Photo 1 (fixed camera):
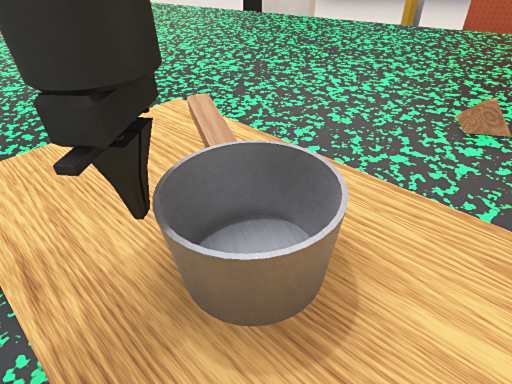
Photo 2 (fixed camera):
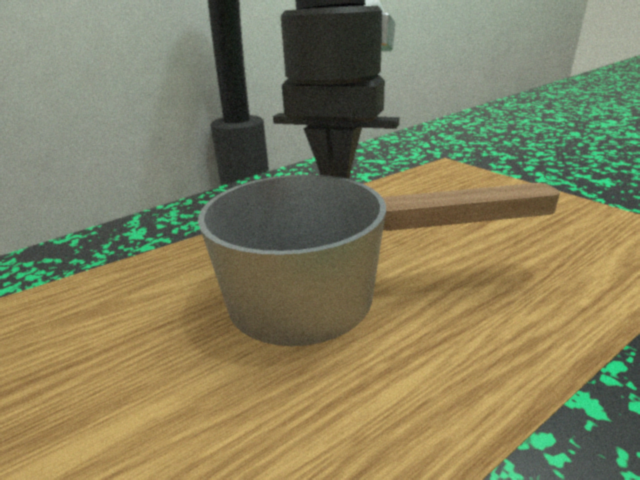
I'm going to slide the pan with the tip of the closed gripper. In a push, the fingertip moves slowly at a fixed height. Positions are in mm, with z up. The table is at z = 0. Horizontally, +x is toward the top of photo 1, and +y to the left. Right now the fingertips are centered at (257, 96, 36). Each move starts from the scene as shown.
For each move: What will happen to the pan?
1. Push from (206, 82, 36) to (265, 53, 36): It slides, and turns clockwise by about 35° (seen from above).
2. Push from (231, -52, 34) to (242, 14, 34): It slides, and turns clockwise by about 5° (seen from above).
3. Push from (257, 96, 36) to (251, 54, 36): It slides along with almost no turn.
